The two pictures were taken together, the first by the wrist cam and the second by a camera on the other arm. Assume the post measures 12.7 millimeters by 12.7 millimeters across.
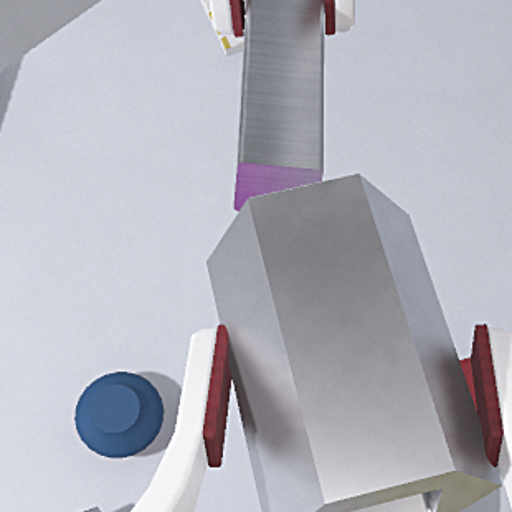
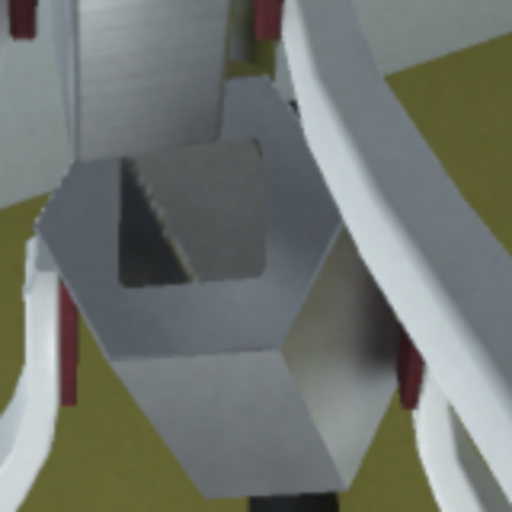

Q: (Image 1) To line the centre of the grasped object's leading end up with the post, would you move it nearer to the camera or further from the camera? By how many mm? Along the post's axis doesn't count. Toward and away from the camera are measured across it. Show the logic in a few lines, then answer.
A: Image 1: leading end at (308, 236), post at (277, 191)
Image 2: leading end at (191, 211), post at (135, 85)
Let g be the gap along the axis, d the offset away from image 1's camera, and s the offset to the right in image 1
s ≈ 4.7 mm
In image 1 it looks 6.1 mm out along the axis: 0.82 g + 0.57 d - 0.01 s = 6.1
In image 2 it looks 10.8 mm out along the axis: 0.48 g - 0.87 d - 0.08 s = 10.8
Solving: g = 11.9 mm, d = -6.3 mm
Answer: 6.3 mm further
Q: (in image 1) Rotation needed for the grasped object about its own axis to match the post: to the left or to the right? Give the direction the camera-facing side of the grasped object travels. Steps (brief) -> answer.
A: Across its leading end, its midline runs from (212, 258) to (402, 214)
Matched to the post, that would run from (211, 249) to (400, 224)
So it's rolled about 10° to the left
Answer: right
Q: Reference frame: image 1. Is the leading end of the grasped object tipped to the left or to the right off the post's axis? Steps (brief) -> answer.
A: Leading end at (308, 236)
30 mm back along its center line: (363, 432)
If it were straight, that would be at (305, 439)
The difference has a component of 58.6 px to the right
At about 7.92 px/mm, that's 58.6 / 7.92 = 7.4 mm
Its rear end leans asin(7.4 / 30) = 14° that way, so its leading end points to the left
Answer: left
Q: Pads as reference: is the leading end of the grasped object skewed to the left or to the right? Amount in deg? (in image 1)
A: 15 deg left
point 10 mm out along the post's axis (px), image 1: (275, 247)
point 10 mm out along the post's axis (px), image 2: (133, 139)
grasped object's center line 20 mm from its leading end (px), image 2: (234, 295)
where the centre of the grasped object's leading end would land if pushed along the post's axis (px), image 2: (196, 149)
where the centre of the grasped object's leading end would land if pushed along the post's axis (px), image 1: (309, 167)
